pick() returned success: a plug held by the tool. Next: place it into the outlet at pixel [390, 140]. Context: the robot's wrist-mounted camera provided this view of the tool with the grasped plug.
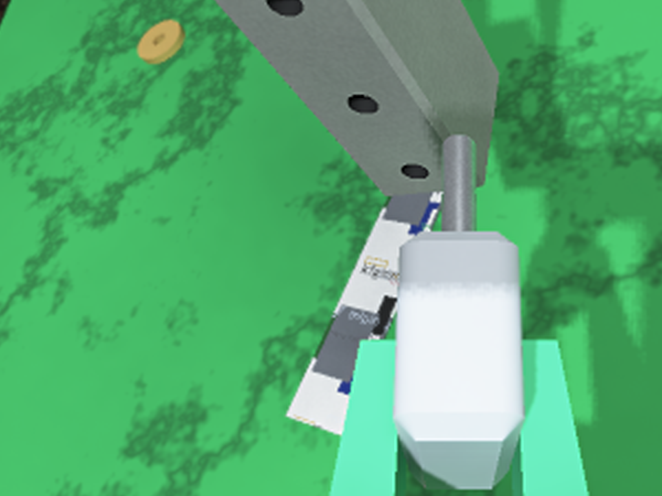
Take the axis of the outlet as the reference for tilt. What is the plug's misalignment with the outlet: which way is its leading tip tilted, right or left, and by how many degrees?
Left, 7 degrees
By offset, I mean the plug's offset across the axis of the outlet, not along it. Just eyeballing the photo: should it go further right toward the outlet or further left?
It should go further left.
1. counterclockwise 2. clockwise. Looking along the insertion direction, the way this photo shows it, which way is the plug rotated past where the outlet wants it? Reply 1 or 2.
2
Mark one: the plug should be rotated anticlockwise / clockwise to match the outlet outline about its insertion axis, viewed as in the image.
anticlockwise
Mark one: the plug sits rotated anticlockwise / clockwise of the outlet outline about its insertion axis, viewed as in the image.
clockwise
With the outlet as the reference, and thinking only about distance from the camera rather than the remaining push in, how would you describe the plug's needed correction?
Further from the camera
